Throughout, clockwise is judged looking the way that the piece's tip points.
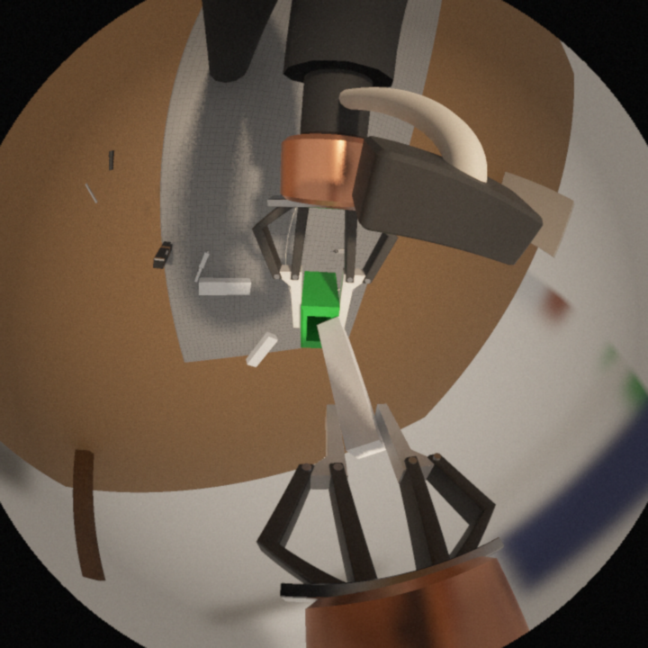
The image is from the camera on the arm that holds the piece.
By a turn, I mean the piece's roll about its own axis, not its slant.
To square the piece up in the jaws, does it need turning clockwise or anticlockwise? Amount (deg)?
25 degrees clockwise
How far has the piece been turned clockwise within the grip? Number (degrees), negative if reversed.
-25
